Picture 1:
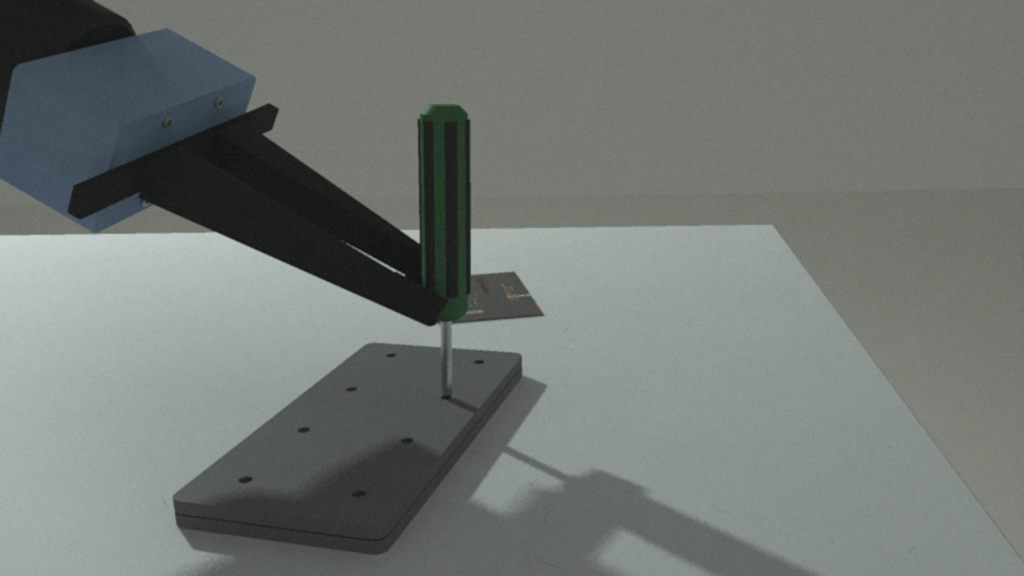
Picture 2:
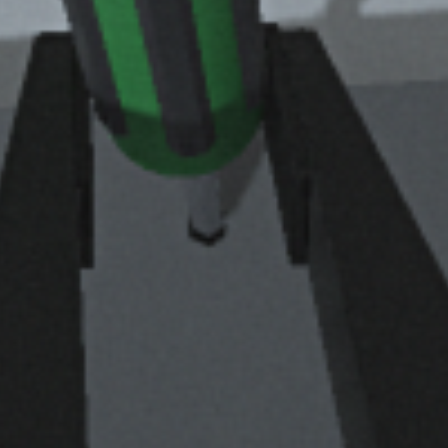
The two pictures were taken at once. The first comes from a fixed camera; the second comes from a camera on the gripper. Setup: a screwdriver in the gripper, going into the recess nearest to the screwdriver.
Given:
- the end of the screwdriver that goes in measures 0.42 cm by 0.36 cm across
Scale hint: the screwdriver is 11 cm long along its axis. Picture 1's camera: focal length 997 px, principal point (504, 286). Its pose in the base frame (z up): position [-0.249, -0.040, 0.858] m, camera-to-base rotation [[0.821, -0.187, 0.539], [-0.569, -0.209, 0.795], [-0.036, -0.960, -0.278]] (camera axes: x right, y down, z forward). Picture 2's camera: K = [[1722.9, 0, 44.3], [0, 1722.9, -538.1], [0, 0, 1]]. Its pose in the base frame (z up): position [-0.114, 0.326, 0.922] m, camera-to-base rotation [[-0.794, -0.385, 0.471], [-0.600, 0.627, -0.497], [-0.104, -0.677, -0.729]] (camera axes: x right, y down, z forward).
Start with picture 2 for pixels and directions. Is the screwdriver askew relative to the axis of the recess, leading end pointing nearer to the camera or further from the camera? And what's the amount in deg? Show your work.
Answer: If it were straight, the screwdriver would be seen about 19° from end-on
It's seen about 21° from end-on
Its back end leans 21 - 19 = 2° further from the camera, so its leading end points nearer to the camera
Answer: 2 degrees nearer
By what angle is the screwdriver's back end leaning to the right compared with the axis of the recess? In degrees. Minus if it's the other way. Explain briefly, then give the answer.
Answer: Leading end at (207, 219)
50 mm back along its center line: (166, 22)
If it were straight, that would be at (189, 34)
The difference has a component of 21.7 px to the left
At about 10.31 px/mm, that's 21.7 / 10.31 = 2.1 mm
Its back end leans asin(2.1 / 50) = 2° that way, so its leading end points to the right
Answer: -2
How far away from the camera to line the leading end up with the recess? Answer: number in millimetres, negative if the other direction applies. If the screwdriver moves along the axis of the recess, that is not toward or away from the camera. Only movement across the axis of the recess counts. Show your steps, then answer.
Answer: Picture 2: leading end at (207, 219), recess at (207, 224)
Picture 1: leading end at (446, 394), recess at (446, 397)
Let g be the gap along the axis, d the offset away from picture 2's camera, and s the offset to the right in picture 2
s ≈ 0.1 mm
In picture 2 it looks 0.6 mm out along the axis: 0.33 g + 0.95 d = 0.6
In picture 1 it looks 1.2 mm out along the axis: 0.92 g - 0.13 d - 0.36 s = 1.2
Solving: g = 1.4 mm, d = 0.2 mm
Answer: -0.2
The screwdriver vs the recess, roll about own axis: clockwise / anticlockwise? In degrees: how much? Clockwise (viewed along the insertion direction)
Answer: Hard to tell from this view: probably between 20 degrees clockwise and 10 degrees anticlockwise. A closer look or another angle would help.
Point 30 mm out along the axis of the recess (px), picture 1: (442, 323)
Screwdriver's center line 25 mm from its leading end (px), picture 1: (446, 332)
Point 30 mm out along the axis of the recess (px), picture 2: (197, 123)
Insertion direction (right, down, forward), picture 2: [0.10, 0.68, 0.73]
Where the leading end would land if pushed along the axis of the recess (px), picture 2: (208, 223)
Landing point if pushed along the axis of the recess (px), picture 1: (447, 397)
